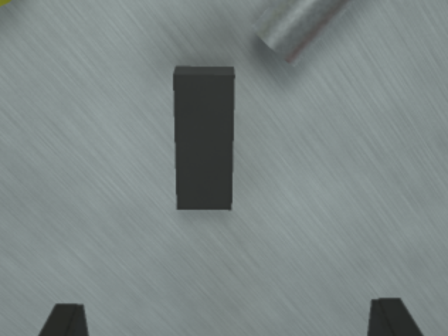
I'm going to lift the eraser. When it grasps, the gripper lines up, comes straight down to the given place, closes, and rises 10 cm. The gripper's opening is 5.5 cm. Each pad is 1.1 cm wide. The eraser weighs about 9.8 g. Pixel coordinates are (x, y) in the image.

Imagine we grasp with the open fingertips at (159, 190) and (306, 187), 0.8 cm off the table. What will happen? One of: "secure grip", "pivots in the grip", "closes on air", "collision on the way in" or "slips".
secure grip
